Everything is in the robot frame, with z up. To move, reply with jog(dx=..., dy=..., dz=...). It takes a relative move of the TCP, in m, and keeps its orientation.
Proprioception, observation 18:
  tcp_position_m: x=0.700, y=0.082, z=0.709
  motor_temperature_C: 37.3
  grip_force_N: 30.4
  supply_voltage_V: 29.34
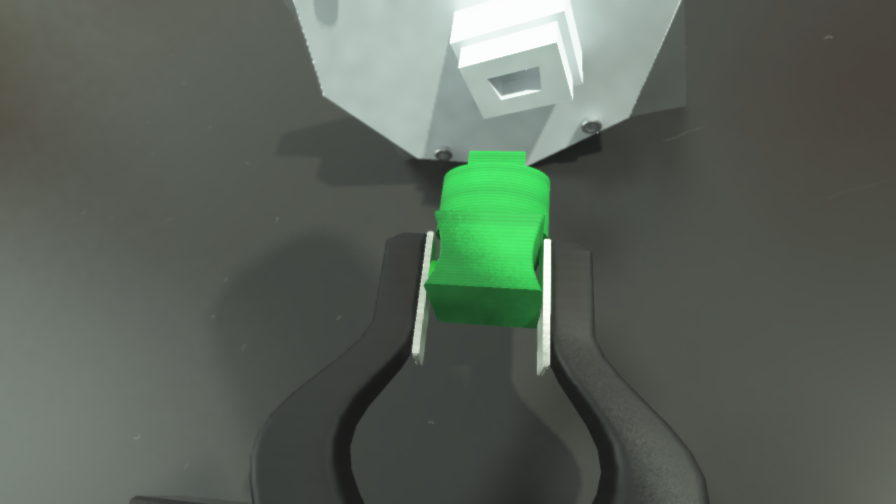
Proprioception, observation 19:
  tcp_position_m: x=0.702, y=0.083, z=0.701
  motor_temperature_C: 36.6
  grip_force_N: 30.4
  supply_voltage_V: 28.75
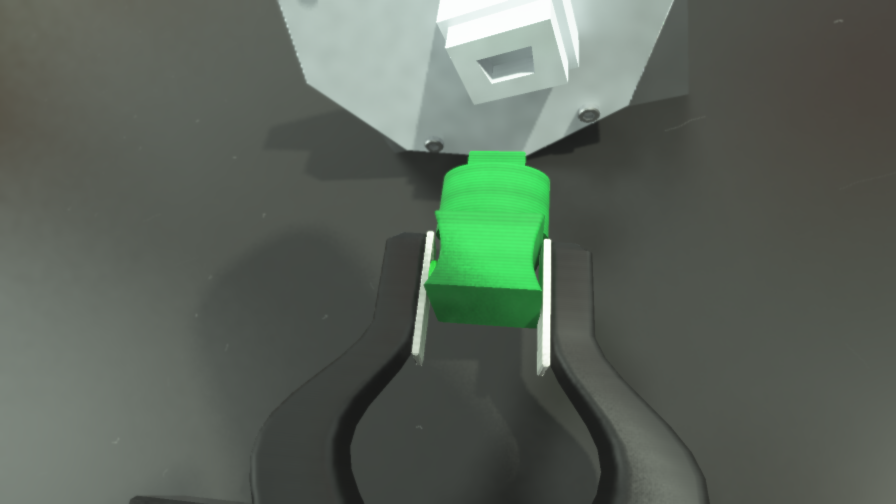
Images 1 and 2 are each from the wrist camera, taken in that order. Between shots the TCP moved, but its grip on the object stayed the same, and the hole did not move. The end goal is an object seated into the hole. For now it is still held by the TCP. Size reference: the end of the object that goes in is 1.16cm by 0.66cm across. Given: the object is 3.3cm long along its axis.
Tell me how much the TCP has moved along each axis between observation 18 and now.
x=0.002, y=0.001, z=-0.008
